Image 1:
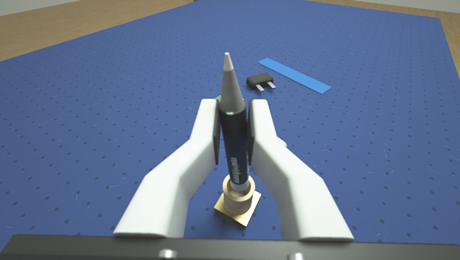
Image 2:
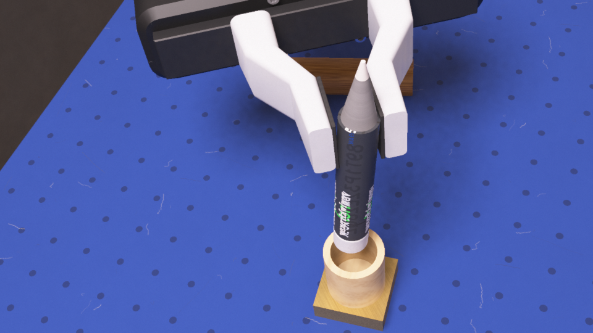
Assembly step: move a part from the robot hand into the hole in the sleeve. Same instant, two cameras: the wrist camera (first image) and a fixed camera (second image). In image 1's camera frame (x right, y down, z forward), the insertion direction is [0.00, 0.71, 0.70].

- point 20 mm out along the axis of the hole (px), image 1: [239, 172]
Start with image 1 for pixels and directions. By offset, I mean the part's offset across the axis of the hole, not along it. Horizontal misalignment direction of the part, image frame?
right
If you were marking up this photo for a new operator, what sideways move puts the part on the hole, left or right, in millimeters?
Left, 0.7 mm
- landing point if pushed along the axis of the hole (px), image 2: [351, 248]
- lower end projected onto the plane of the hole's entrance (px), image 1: [239, 187]
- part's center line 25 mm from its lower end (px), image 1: [238, 165]
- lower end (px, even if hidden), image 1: [239, 183]
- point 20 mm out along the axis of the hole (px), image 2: [351, 227]
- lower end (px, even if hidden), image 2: [350, 239]
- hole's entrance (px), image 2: [353, 251]
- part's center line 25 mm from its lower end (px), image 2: [352, 206]
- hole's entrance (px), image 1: [238, 185]
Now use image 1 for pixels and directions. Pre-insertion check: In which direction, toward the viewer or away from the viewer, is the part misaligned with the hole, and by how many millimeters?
Toward the viewer, 1.8 mm
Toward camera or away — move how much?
1.8 mm away from the camera.
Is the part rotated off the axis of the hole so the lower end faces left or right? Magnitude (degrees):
4.7° right
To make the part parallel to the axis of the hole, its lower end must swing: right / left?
left
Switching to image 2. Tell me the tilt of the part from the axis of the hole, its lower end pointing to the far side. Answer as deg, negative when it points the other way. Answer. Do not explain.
-0.7
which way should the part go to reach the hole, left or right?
right
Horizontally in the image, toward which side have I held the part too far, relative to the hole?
The left.
